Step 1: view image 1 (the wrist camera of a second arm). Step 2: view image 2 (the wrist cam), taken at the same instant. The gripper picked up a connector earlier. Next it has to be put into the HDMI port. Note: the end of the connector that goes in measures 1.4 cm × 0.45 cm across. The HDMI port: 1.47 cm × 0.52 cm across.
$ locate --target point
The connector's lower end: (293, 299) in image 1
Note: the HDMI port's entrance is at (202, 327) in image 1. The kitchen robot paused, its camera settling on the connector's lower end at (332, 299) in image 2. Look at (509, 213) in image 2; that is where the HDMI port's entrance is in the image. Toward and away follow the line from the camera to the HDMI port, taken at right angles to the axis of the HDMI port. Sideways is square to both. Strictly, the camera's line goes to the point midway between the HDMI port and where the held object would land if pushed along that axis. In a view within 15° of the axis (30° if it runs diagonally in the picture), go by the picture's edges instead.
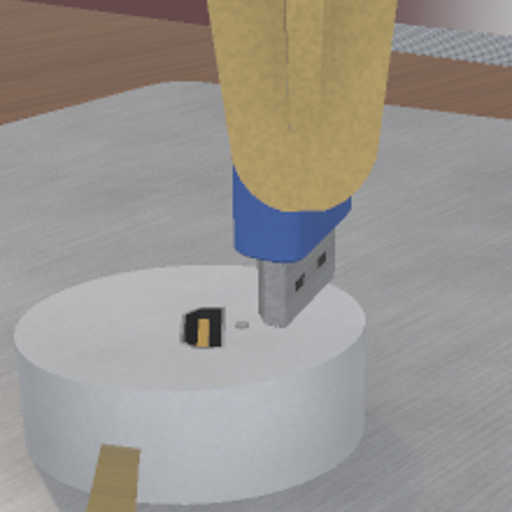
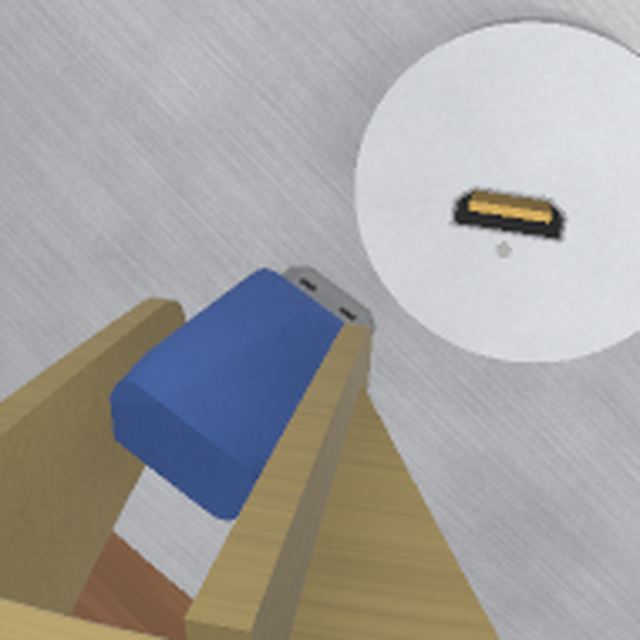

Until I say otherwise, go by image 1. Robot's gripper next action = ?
Tilt the connector's rear end 8.4 degrees away from the camera, pivoting on its leading end. Roll it 26.8 degrees counterclockwise, as seen from its rear end. Move the connector 11.6 mm left and 21.1 mm away from the camera. Then slide it straight in.
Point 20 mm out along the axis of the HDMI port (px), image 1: (196, 184)
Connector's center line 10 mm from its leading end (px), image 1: (293, 222)
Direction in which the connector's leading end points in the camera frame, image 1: [0.05, 0.82, 0.57]
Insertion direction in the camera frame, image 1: [0.06, 0.90, 0.44]
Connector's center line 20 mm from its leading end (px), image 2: (263, 366)
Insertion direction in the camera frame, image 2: [0.11, -0.43, 0.90]
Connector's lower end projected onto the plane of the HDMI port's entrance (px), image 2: (352, 269)
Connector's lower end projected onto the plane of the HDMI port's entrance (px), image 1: (294, 386)
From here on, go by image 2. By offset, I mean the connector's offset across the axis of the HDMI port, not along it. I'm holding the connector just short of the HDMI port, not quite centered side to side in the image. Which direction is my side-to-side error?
Leftward.
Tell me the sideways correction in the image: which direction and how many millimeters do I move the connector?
Right, 16.6 mm
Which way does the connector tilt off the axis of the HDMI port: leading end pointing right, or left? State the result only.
Right
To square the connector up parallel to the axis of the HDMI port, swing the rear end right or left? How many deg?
Right, 7.8 degrees
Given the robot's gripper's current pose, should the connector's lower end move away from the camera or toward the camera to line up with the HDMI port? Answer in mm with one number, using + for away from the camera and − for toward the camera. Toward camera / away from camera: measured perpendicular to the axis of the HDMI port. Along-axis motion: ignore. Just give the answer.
-17.4
